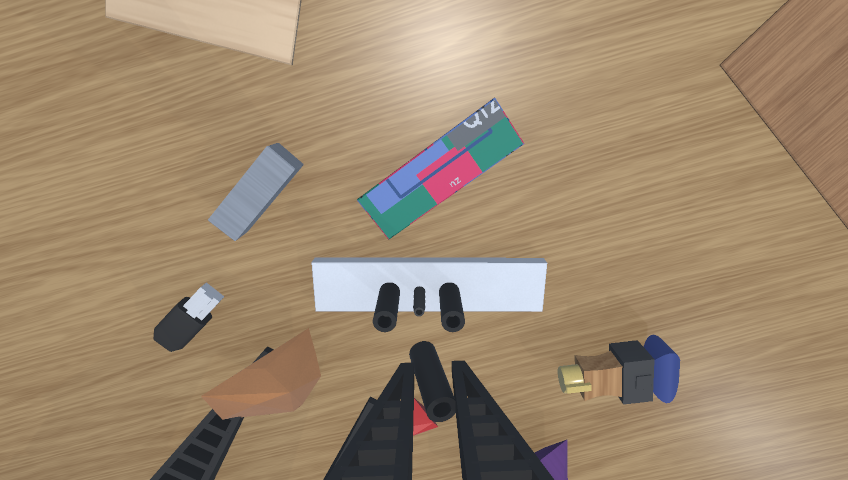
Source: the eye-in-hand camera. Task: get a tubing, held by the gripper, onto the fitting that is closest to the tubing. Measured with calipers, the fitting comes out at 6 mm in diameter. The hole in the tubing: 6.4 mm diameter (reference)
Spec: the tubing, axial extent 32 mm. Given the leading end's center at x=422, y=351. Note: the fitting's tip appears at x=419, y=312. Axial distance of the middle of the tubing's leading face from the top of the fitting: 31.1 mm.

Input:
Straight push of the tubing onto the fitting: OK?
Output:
Not yet. Swing the tubing's back end 12° left and 5° to the near side, pivoting on its leading end. Shift the tubing 2 mm left and 1 mm to the near side. Then slide it straight on.

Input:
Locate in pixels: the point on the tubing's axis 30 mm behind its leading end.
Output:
x=440, y=406

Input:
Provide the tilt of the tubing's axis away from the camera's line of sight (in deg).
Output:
39°

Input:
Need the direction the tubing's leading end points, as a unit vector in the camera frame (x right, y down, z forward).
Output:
[-0.23, -0.38, 0.90]

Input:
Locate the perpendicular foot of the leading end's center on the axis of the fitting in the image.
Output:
x=418, y=348

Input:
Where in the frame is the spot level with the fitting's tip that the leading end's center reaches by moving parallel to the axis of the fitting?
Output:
x=422, y=314

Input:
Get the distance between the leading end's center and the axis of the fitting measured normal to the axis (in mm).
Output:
2 mm
